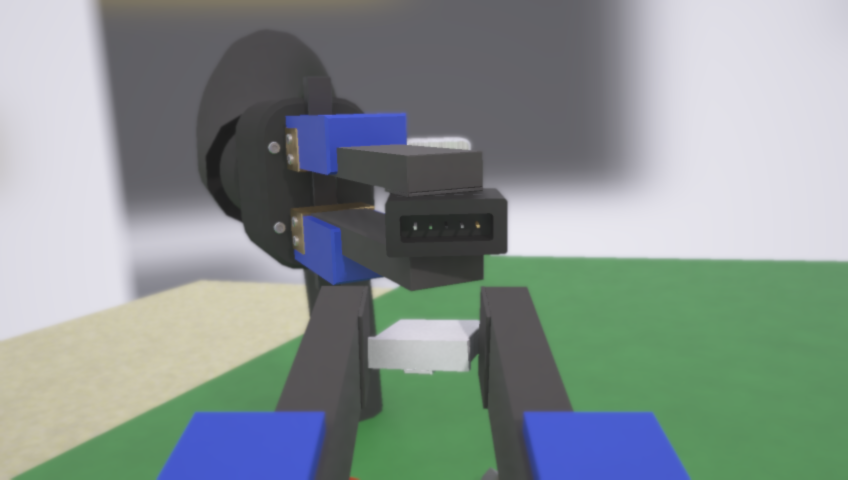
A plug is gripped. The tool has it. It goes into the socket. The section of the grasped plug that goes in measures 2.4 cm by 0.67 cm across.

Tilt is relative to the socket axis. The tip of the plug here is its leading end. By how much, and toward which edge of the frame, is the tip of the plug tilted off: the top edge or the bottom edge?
3° toward the bottom edge
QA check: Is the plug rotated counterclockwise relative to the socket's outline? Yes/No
Yes
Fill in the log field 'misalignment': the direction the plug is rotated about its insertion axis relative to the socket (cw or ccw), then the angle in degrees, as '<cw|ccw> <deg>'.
ccw 3
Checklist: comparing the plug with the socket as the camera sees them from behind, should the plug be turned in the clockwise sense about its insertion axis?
Yes
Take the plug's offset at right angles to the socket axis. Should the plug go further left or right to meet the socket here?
right
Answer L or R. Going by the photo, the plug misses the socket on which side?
L
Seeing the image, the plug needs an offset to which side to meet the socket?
The right
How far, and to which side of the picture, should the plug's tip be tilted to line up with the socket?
19° to the left
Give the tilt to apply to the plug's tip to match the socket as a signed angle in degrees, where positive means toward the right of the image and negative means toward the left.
-19°
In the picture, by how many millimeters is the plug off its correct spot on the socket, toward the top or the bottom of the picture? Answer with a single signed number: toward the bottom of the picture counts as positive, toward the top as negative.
+27.3 mm
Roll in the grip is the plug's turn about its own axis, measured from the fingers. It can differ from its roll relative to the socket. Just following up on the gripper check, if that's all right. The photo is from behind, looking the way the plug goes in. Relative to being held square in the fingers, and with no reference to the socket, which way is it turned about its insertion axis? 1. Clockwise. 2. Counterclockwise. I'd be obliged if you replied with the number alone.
2
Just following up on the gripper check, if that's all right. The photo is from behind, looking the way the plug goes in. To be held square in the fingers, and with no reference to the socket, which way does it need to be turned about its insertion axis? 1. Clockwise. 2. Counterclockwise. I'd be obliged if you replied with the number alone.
1
